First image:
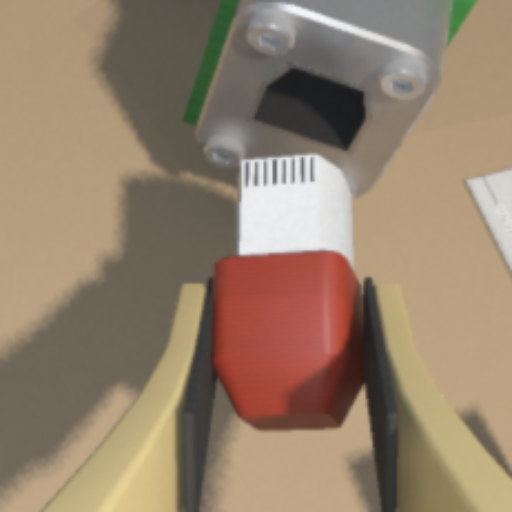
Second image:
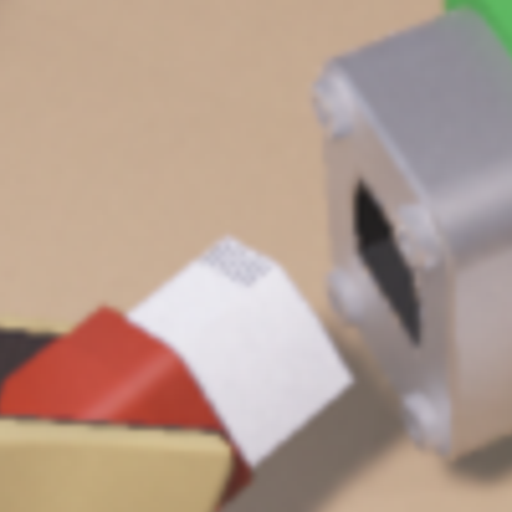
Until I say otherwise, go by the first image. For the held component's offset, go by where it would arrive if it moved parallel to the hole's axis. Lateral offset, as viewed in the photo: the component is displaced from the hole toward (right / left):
Left
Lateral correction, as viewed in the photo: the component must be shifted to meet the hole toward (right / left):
Right
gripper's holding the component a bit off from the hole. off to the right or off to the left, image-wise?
to the left
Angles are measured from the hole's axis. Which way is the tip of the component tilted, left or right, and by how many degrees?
Left, 13 degrees
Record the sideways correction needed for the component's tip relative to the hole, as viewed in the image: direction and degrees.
Right, 13°
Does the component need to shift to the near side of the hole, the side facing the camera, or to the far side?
near
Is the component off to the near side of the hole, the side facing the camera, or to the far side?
far
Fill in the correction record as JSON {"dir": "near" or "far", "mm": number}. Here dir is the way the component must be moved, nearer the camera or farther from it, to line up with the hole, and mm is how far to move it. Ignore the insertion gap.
{"dir": "near", "mm": 1.5}
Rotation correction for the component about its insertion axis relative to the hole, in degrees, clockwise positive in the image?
+26
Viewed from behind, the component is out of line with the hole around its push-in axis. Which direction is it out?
Counterclockwise
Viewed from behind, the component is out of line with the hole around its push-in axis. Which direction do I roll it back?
Clockwise
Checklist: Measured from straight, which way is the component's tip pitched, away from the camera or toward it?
The tip is pitched 9° toward the camera.
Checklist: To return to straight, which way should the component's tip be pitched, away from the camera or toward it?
The tip should be pitched 9° away from the camera.
